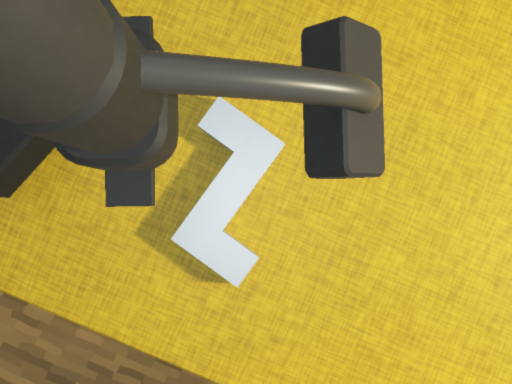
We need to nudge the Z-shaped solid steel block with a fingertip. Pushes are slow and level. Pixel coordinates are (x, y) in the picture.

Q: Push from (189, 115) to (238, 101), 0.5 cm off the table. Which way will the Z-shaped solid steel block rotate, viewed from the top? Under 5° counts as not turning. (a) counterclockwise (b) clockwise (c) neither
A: b
